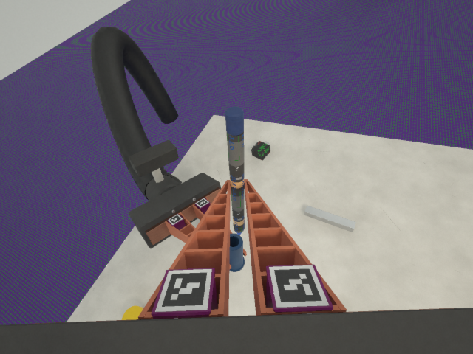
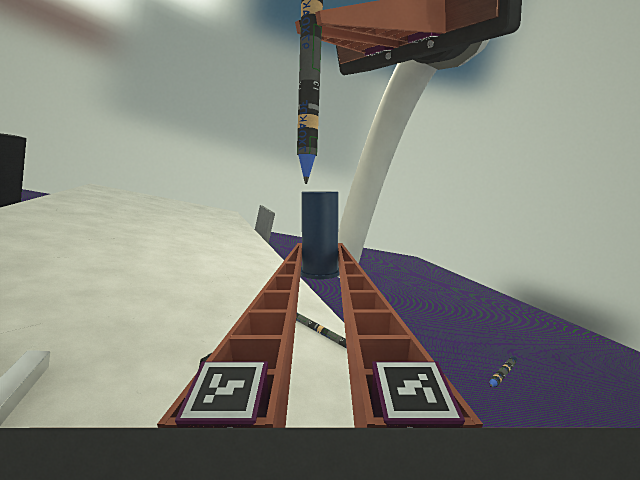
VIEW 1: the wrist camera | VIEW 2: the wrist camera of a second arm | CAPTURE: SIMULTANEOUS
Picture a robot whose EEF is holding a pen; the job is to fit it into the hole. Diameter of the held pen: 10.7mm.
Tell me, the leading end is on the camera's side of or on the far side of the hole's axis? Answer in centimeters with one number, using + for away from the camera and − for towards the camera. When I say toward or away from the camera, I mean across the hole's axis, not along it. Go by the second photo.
0.11
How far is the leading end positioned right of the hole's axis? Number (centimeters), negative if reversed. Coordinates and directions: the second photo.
-0.74
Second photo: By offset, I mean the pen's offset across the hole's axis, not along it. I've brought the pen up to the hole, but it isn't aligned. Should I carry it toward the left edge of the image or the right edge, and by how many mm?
The right edge, 7.4 mm
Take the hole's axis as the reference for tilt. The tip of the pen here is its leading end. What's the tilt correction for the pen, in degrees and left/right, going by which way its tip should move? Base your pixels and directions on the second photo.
2° right
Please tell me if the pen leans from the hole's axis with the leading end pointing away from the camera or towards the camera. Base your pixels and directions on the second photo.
Towards
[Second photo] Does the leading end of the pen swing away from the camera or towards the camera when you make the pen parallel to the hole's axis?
Away
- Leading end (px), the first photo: (239, 235)
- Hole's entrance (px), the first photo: (233, 241)
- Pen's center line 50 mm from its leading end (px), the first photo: (238, 206)
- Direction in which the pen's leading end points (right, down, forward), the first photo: [0.03, 0.69, 0.72]
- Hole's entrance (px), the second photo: (320, 191)
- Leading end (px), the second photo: (306, 184)
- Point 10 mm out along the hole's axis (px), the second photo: (320, 172)
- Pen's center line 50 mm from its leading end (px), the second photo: (309, 84)
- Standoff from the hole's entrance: 0.40 cm
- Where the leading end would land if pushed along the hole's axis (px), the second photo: (306, 191)
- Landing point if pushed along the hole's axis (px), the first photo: (239, 237)
